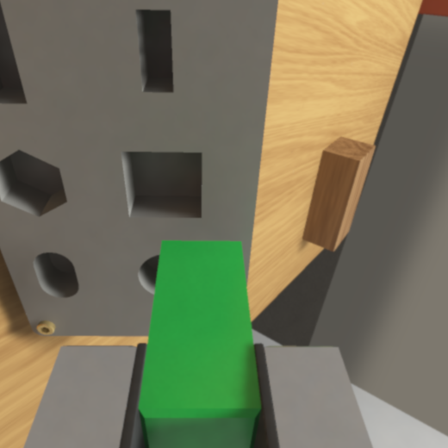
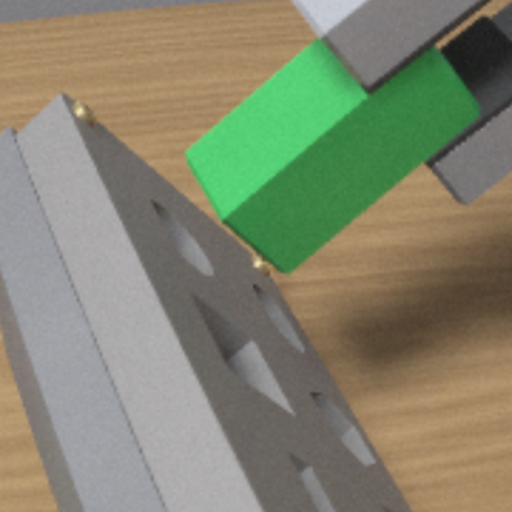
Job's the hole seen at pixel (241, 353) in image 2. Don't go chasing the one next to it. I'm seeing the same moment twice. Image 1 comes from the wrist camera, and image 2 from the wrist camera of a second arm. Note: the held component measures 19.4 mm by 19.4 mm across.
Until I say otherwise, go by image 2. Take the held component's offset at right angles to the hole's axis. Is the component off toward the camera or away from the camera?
away from the camera
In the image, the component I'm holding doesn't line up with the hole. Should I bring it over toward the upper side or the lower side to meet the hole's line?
lower
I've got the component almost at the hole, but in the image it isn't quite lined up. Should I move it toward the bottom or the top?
bottom
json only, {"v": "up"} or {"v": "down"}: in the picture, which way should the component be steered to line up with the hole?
{"v": "down"}
